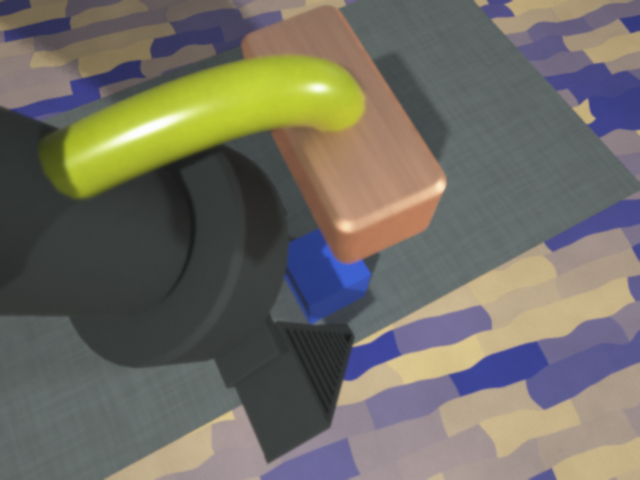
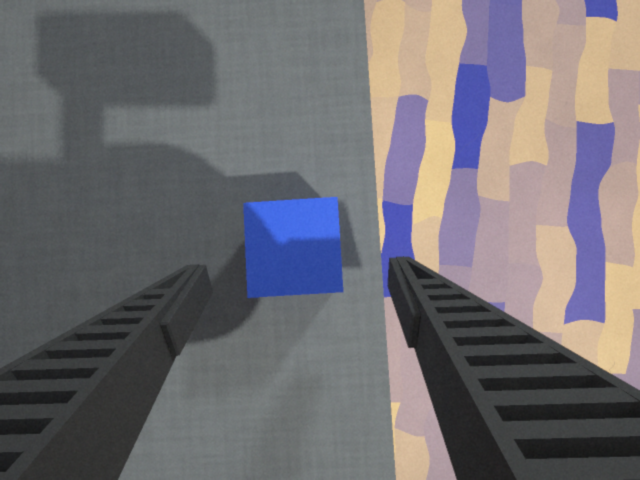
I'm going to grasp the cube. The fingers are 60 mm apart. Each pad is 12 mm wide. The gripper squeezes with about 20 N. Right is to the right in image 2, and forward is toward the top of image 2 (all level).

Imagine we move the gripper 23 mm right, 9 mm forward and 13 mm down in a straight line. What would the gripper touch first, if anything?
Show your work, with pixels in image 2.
Path of the gripper's tip: (298, 275) to (363, 248)
Height above the table: 31 mm to 18 mm
After 16 mm, a finger hits the cube at (251, 250).
Answer: The cube
